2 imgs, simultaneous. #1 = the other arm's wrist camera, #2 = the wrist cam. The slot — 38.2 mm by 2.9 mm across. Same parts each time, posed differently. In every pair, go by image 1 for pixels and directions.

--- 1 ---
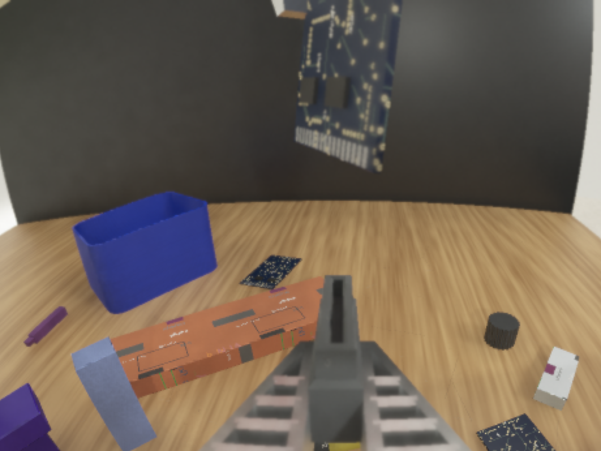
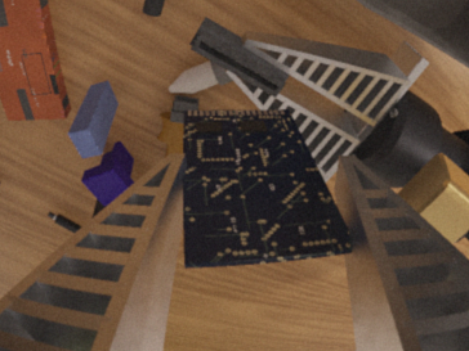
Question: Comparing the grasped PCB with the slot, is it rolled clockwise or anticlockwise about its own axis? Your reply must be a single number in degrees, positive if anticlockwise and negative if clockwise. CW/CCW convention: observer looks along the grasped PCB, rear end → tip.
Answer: 28
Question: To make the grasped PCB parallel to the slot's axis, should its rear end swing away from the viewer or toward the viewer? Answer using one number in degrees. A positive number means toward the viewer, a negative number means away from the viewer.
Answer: -9
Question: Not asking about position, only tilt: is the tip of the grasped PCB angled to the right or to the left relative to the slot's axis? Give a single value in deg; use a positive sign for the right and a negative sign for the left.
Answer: -5
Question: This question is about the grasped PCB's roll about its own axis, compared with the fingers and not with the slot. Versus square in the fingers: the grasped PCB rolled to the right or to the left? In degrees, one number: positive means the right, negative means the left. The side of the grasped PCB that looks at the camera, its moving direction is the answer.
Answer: -4
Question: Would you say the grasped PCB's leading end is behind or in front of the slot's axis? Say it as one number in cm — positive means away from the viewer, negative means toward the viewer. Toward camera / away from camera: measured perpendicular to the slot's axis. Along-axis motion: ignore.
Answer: -0.31
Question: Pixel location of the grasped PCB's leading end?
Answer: (328, 153)
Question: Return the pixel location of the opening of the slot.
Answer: (337, 303)
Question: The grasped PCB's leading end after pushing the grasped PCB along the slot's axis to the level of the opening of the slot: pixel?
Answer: (330, 308)

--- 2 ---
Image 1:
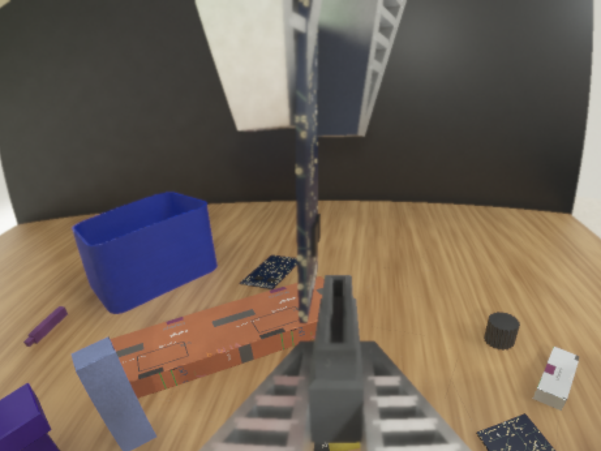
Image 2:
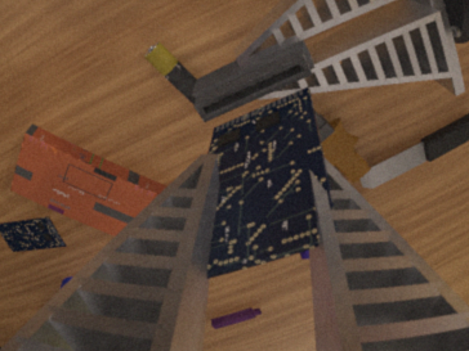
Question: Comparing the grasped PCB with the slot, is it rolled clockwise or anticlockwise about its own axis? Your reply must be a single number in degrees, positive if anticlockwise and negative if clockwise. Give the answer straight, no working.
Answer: 0
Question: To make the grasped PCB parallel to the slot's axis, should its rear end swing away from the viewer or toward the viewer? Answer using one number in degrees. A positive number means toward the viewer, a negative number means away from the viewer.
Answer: 1
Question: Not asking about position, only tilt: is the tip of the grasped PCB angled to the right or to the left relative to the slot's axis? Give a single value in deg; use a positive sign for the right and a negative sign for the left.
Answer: -1
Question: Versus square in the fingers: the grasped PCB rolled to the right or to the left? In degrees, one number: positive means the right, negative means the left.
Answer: 27
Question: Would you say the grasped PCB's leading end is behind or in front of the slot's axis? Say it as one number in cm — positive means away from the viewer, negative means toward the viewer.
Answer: -0.01
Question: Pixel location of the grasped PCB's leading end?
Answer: (310, 290)
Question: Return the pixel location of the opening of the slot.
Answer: (337, 303)
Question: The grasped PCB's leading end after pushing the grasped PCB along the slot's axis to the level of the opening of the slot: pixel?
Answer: (310, 303)

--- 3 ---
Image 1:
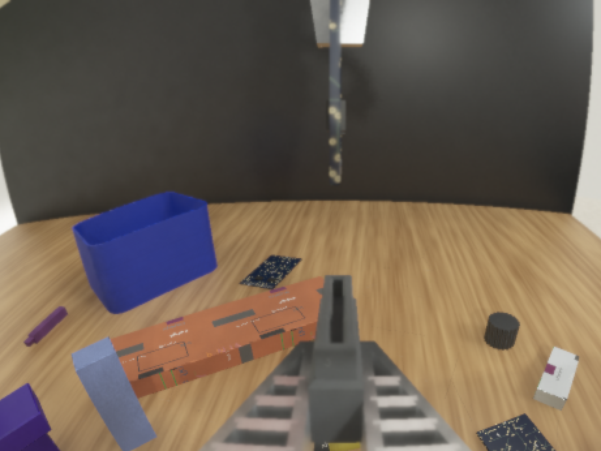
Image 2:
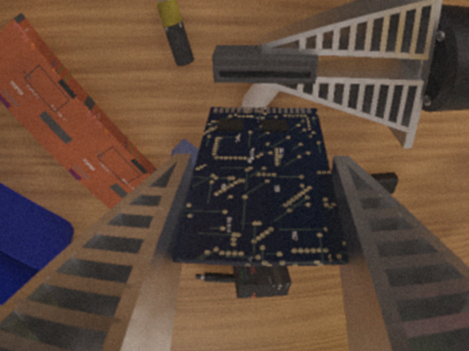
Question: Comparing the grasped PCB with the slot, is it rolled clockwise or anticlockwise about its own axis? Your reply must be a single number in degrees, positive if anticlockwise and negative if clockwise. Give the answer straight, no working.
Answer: 0
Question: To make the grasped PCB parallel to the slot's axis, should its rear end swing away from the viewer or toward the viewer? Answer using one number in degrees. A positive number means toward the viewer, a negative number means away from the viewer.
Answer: 0
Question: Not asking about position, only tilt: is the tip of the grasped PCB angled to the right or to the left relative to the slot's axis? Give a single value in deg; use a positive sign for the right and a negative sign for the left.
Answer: 0
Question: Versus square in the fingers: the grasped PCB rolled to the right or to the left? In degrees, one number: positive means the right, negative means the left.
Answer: 0
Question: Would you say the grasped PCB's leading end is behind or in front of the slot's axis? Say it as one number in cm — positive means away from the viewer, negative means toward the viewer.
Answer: 0.00
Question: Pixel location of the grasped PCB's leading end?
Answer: (336, 178)
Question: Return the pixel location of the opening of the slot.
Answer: (337, 303)
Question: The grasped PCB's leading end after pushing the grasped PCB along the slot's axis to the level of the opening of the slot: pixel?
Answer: (337, 303)

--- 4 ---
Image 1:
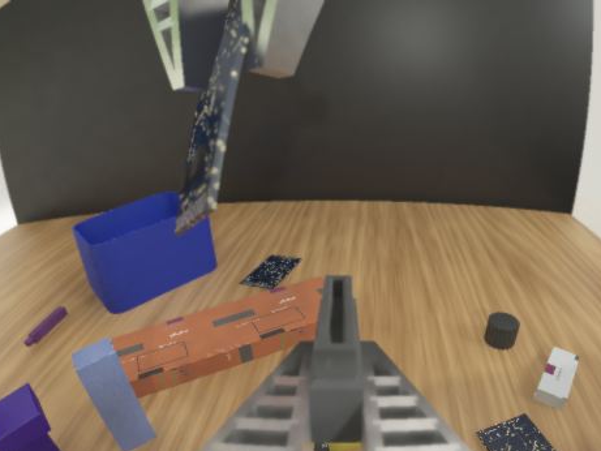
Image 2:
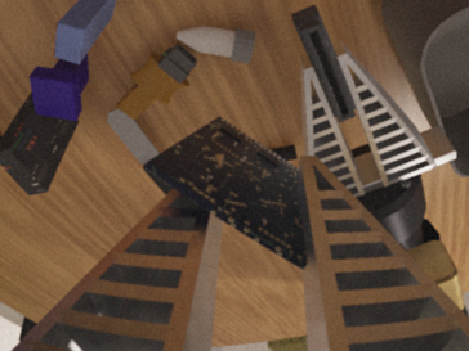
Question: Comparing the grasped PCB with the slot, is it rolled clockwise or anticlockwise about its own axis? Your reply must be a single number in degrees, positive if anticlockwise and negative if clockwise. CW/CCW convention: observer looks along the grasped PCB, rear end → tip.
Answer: 33
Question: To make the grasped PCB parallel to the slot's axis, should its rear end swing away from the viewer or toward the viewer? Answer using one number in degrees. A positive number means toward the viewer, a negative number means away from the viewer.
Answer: 21
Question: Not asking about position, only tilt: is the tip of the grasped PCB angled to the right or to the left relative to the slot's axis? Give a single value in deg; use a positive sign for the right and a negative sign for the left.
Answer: -9
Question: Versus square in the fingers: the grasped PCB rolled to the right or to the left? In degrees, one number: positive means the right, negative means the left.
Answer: -33
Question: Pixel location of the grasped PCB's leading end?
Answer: (190, 225)
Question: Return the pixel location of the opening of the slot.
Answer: (337, 303)
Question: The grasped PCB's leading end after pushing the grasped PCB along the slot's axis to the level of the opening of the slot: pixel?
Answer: (201, 312)

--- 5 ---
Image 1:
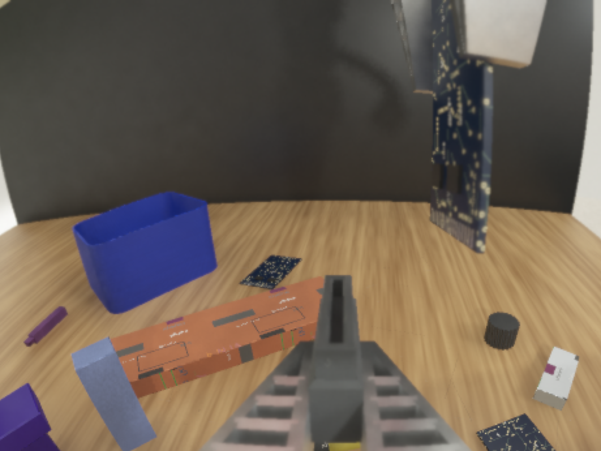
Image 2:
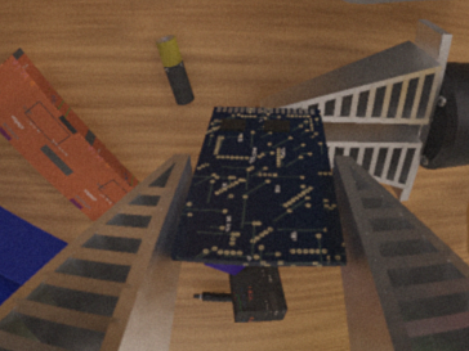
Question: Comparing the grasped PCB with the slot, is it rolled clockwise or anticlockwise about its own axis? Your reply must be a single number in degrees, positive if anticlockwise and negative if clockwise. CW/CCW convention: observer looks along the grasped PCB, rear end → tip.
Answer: 1
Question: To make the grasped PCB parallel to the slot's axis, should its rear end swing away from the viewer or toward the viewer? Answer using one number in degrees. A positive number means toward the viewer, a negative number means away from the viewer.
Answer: 1
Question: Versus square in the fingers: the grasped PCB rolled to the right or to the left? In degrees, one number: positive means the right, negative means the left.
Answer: 0
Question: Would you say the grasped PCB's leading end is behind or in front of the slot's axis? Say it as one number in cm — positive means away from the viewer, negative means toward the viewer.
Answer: 0.42
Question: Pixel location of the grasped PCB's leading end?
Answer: (451, 234)
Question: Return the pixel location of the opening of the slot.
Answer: (337, 303)
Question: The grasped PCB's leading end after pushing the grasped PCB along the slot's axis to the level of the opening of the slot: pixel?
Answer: (445, 302)

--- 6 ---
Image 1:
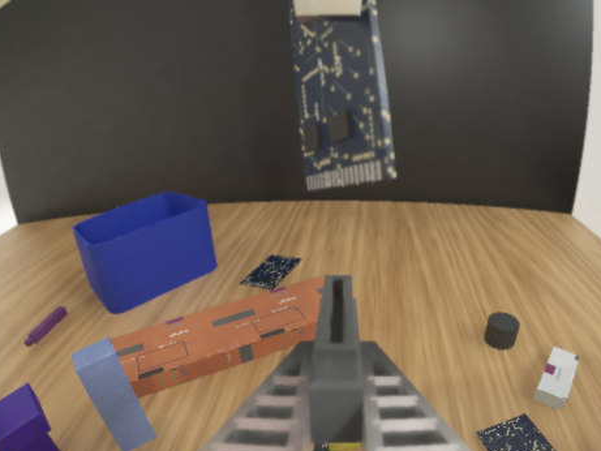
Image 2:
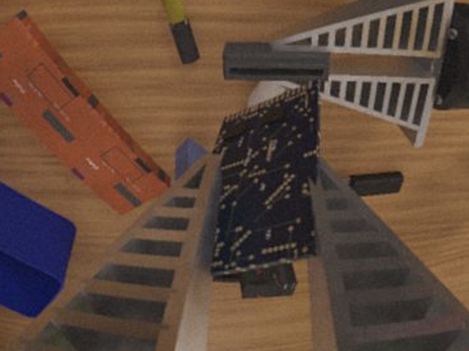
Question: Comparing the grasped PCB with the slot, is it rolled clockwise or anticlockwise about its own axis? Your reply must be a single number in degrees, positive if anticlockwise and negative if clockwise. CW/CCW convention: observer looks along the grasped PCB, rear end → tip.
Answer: 30
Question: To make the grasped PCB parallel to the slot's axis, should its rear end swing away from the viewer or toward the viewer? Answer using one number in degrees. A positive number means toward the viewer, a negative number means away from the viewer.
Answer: 6
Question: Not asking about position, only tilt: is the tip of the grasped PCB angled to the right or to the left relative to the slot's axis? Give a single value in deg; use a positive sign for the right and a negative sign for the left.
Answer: 6
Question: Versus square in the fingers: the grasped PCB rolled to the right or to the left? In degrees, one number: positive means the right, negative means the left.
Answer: 30
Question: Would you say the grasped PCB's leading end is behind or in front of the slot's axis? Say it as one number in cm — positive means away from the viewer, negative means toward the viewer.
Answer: 0.27
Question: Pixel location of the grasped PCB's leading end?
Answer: (342, 186)
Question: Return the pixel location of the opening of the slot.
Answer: (337, 303)
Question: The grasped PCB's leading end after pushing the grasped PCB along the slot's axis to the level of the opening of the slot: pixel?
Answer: (342, 298)
